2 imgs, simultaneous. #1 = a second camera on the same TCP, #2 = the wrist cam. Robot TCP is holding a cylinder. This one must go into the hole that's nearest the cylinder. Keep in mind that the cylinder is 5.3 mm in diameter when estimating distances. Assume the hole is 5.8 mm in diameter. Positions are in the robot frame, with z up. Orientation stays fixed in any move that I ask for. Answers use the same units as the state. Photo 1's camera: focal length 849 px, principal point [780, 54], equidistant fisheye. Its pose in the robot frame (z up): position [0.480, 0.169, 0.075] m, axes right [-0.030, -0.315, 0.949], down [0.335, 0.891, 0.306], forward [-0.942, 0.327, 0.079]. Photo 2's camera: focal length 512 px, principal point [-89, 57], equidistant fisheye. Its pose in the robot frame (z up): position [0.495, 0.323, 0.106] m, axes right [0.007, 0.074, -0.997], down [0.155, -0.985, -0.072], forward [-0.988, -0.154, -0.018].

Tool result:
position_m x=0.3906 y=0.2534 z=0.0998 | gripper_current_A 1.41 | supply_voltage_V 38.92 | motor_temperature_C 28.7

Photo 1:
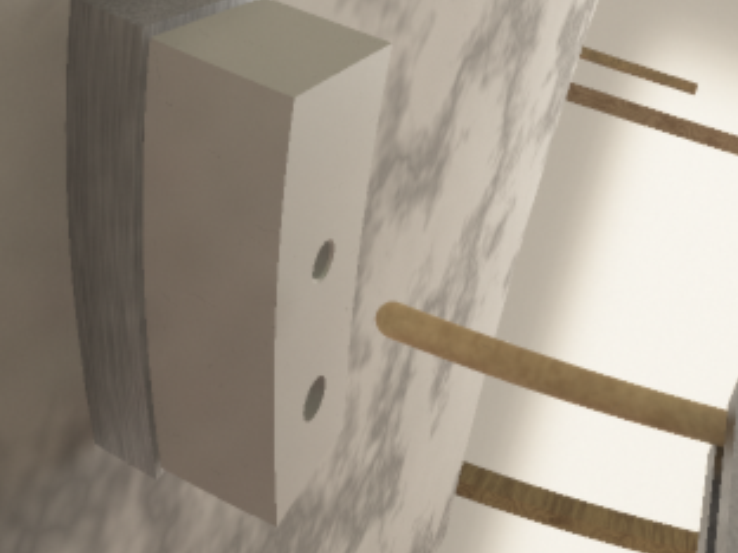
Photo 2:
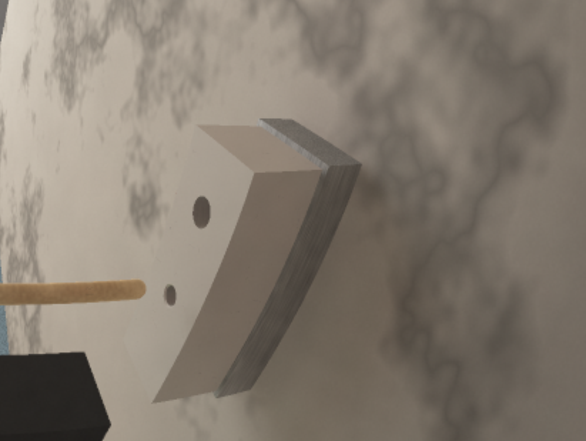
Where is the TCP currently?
x=0.3906 y=0.2534 z=0.0998
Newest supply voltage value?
38.92 V
